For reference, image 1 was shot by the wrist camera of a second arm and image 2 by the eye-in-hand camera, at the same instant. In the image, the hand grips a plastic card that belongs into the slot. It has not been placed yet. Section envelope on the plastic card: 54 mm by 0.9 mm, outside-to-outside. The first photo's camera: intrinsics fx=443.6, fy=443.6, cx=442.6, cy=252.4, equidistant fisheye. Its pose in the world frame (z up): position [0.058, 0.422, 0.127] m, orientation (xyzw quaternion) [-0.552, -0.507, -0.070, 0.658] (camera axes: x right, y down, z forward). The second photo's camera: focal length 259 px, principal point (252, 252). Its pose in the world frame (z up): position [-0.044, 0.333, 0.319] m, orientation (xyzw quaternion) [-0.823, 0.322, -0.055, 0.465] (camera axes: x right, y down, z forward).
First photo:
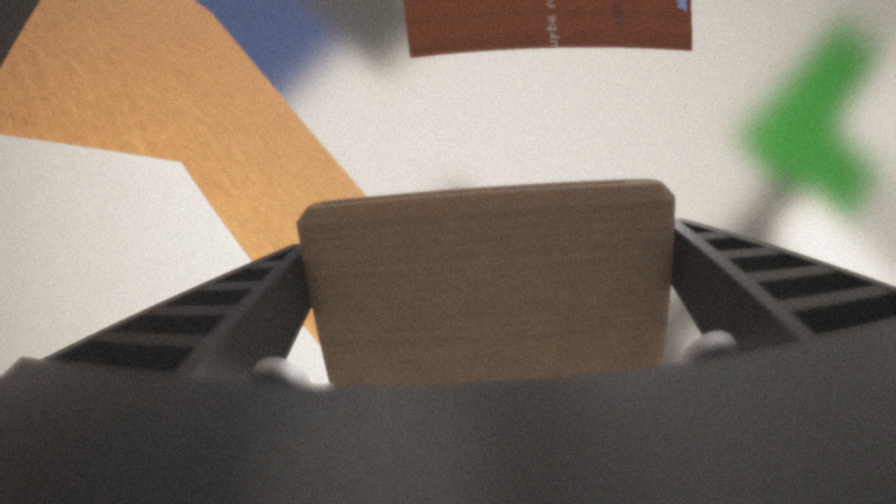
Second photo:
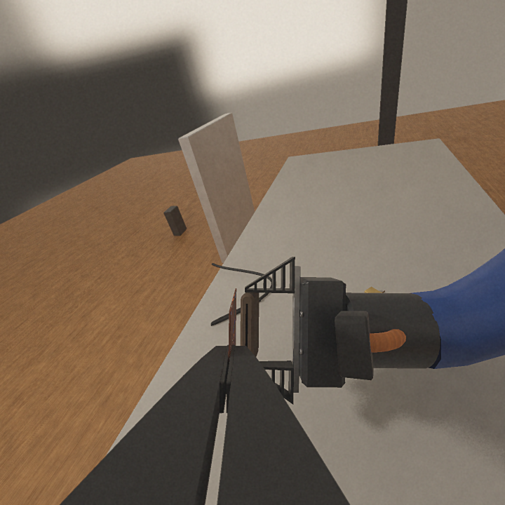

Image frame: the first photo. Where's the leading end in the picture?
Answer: (558, 48)

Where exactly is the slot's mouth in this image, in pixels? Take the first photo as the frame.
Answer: (472, 190)

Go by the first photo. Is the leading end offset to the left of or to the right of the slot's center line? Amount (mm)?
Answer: 17.3 mm right

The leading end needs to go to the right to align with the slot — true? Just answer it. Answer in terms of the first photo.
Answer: no

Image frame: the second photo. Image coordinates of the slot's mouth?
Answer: (246, 334)

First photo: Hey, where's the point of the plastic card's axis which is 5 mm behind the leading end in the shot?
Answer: (556, 21)

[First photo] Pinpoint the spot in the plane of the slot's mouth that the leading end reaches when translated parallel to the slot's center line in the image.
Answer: (567, 180)

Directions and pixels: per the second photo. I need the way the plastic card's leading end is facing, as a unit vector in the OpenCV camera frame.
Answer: [-0.03, 0.01, 1.00]

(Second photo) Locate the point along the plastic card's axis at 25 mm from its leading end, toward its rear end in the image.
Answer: (234, 330)

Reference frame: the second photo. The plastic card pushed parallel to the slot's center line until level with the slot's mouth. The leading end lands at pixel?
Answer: (241, 314)

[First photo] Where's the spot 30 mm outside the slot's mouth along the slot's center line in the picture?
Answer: (456, 19)

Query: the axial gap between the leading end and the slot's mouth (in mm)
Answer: 24.7

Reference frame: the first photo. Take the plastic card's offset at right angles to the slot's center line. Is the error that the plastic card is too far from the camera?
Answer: Yes

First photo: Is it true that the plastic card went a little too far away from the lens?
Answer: Yes

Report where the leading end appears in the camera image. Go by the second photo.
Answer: (235, 321)

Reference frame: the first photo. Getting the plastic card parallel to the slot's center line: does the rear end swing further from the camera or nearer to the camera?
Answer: further

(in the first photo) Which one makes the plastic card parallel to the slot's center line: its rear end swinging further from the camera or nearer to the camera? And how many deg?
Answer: 10° further

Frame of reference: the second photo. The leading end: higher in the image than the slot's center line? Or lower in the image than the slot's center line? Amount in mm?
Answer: 17.8 mm higher

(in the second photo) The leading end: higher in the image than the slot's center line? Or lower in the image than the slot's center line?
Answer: higher

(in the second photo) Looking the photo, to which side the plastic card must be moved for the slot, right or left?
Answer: Right

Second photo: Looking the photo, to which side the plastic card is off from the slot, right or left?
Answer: Left
